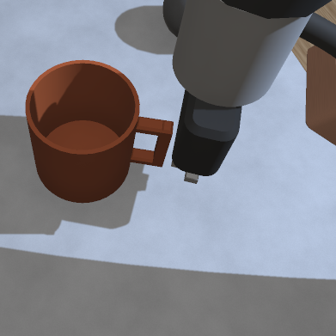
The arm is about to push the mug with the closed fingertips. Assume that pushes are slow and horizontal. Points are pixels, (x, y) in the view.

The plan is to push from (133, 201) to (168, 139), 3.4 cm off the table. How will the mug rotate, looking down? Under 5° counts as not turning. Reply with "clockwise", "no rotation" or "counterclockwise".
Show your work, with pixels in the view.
In the view, it goes mostly up.
The center of mass is at (89, 139).
The push's line passes right of the center of mass.
Pushing up, right of the center of mass, turns it counterclockwise.
Answer: counterclockwise
